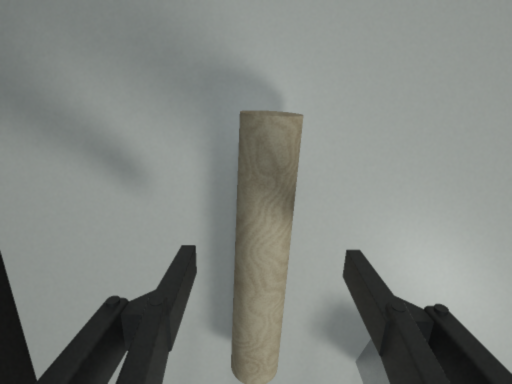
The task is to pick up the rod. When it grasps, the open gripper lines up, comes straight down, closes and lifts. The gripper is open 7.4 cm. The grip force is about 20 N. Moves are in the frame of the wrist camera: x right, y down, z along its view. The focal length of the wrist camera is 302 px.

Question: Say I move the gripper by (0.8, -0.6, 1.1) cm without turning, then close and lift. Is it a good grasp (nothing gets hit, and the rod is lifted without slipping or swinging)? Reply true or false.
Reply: false

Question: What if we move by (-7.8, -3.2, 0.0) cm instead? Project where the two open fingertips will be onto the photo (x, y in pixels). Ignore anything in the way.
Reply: (41, 194) and (189, 199)

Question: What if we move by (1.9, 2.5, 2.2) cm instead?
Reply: (237, 295) and (366, 298)

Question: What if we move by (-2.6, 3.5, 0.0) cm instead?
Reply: (143, 329) and (291, 333)

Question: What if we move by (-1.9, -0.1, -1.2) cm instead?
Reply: (150, 263) and (311, 267)

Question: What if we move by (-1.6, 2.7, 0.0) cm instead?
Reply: (165, 314) and (312, 317)

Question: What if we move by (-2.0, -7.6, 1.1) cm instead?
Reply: (163, 112) and (301, 117)

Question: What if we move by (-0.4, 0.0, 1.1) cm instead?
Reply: (193, 254) and (331, 258)
